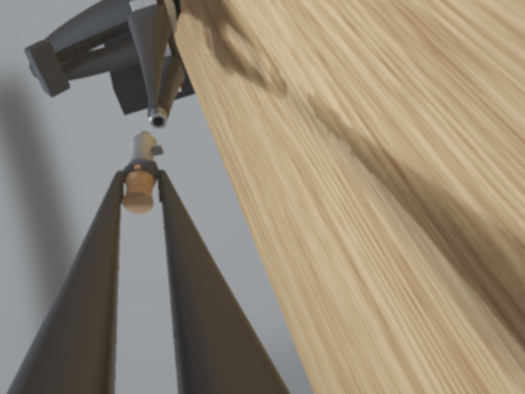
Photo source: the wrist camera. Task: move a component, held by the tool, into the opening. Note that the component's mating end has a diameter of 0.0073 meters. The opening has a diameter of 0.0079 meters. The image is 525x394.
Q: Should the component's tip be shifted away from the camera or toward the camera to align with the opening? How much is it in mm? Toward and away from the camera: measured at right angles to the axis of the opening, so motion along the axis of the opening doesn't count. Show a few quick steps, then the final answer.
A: Tip at (144,135), opening at (158,121)
Gap along the axis ≈ 27.2 mm
Pushed straight in, it lands at (146,111)
Its miss has a component of 9.6 px toward the camera
Scale that way ≈ 1.36 px/mm
Offset = 9.6 / 1.36 = 7.1 mm
Answer: 7.1 mm away

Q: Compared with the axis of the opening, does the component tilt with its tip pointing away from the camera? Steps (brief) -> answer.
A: Tip at (144,135)
50 mm back along its center line: (138,198)
If it were straight, that would be at (142,196)
The difference has a component of 2.6 px away from the camera
At about 1.6 px/mm, that's 2.6 / 1.6 = 1.6 mm
Its back end leans asin(1.6 / 50) = 2° that way, so its tip points toward the camera
Answer: no

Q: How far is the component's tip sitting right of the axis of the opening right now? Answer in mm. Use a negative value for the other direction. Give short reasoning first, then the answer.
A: Tip at (144,135), opening at (158,121)
Gap along the axis ≈ 27.2 mm
Pushed straight in, it lands at (146,111)
Its miss has a component of 12.5 px left
Scale that way ≈ 1.58 px/mm
Offset = 12.5 / 1.58 = 7.9 mm
Answer: -7.9

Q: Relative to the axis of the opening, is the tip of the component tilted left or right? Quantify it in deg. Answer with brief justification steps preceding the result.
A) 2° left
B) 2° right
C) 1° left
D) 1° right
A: Tip at (144,135)
50 mm back along its center line: (138,198)
If it were straight, that would be at (142,196)
The difference has a component of 3.7 px left
At about 2.17 px/mm, that's 3.7 / 2.17 = 1.7 mm
Its back end leans asin(1.7 / 50) = 2° that way, so its tip points right
Answer: B
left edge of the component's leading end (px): (138,135)
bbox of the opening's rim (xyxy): [152, 116, 164, 126]
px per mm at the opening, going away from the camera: 1.3
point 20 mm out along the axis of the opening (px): (158,139)
